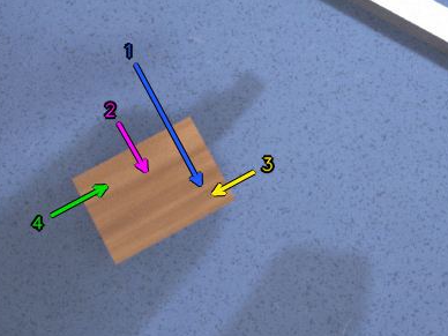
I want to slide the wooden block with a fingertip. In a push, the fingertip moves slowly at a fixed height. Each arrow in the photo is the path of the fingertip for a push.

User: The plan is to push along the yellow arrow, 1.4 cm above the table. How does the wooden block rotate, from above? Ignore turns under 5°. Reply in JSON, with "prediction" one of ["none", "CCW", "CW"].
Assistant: {"prediction": "CW"}
